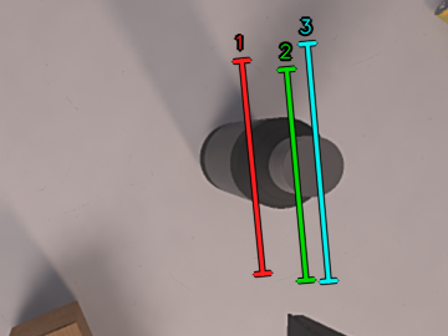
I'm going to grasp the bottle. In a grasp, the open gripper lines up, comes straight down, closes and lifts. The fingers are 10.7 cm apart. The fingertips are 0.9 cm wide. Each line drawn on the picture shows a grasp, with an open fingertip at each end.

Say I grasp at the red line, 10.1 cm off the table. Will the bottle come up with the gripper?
No.
